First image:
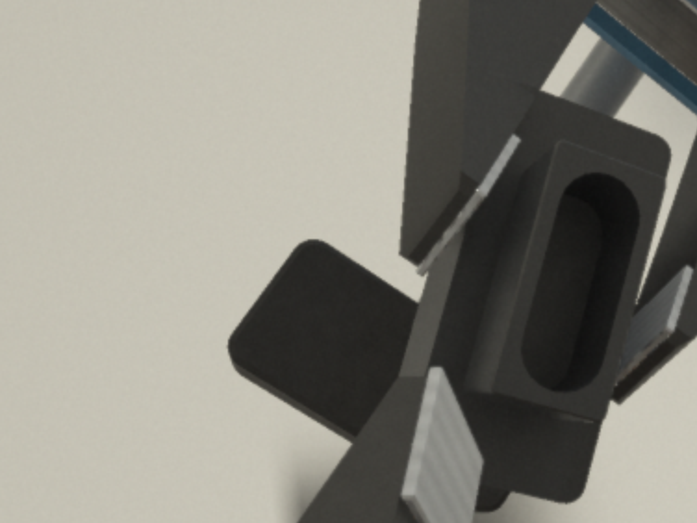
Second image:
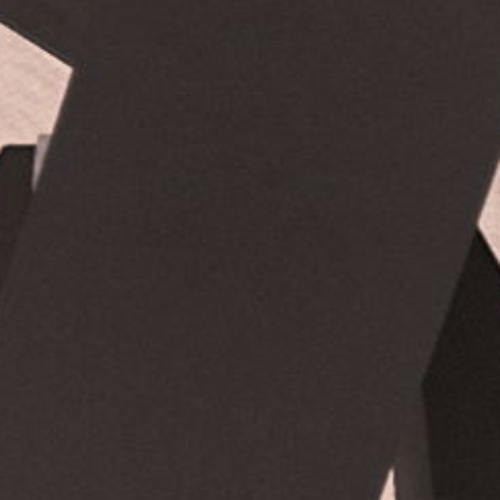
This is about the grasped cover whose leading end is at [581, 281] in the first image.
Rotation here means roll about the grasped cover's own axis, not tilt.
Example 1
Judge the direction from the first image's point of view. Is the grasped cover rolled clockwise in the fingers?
No
